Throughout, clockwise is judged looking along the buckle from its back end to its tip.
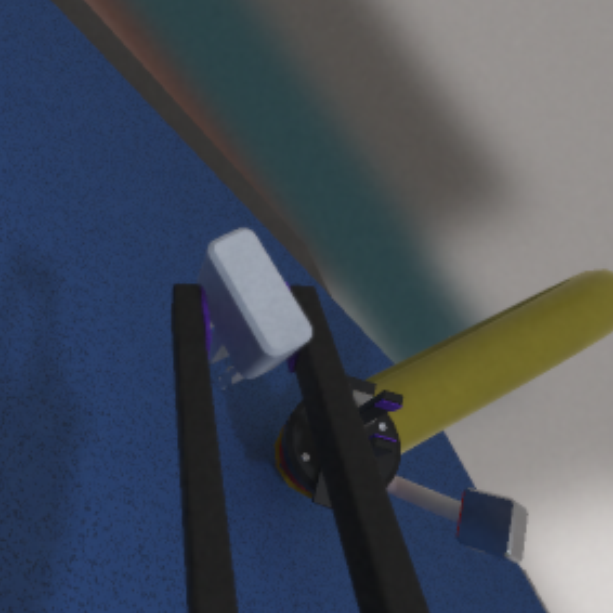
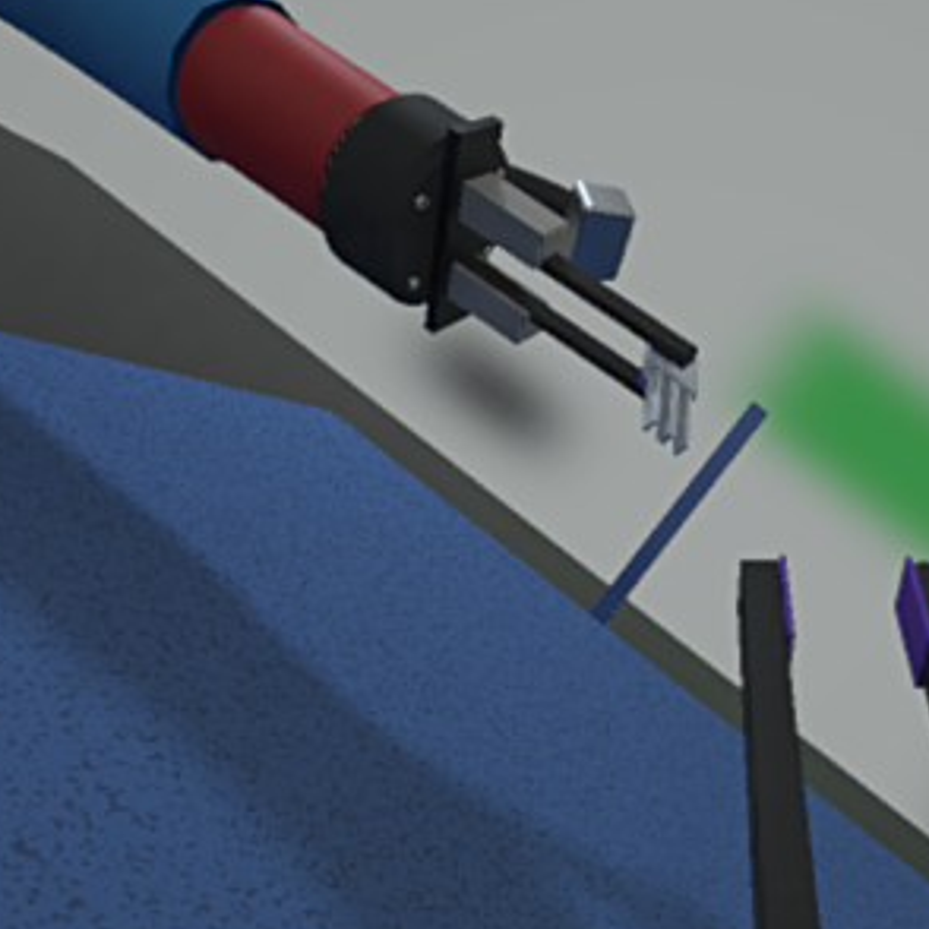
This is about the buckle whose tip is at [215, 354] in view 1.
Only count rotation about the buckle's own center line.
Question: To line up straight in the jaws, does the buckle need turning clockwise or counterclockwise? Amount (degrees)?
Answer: 27 degrees clockwise
